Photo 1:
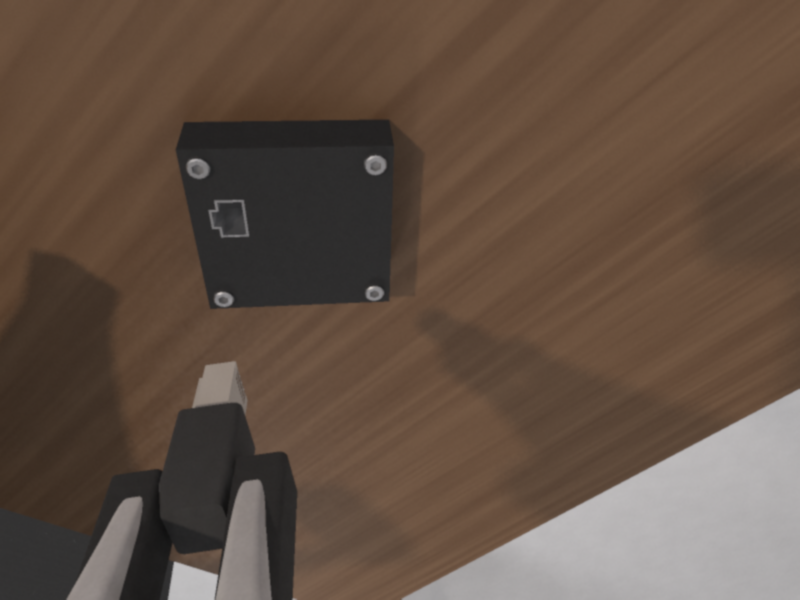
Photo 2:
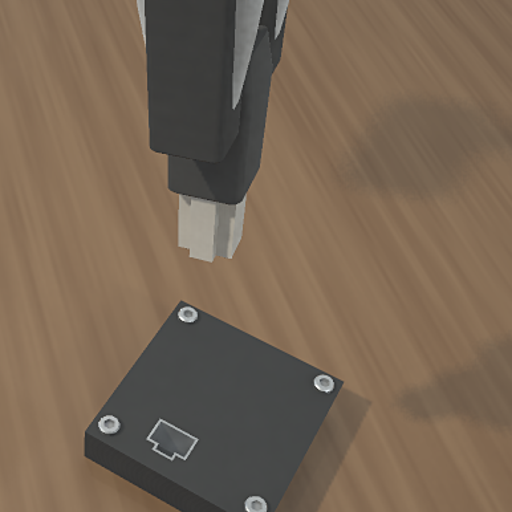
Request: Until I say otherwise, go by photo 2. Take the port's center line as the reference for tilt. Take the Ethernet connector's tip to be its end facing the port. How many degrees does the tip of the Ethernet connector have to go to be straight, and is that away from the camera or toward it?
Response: 2°, away from the camera

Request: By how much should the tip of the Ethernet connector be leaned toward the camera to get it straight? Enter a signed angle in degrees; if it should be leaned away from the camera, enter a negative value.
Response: -2°

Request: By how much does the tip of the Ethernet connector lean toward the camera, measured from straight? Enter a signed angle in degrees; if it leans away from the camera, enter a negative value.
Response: 2°

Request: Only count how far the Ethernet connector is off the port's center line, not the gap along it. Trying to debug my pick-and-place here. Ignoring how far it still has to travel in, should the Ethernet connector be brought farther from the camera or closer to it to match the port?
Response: Closer

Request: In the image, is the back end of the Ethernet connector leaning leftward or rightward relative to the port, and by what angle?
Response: Leftward, 9°

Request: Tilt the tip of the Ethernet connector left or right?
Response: Left

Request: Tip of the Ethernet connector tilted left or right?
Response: Right

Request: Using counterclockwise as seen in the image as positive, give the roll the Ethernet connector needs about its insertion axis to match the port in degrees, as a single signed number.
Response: -7

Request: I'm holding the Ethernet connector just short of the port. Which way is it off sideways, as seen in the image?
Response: Left.

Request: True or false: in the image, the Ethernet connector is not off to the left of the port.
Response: False
